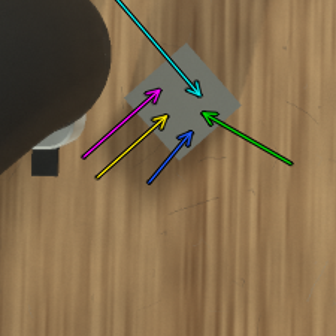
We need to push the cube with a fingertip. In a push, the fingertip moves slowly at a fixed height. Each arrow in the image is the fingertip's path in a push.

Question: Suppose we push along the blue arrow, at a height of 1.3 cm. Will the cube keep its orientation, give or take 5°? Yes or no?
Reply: No
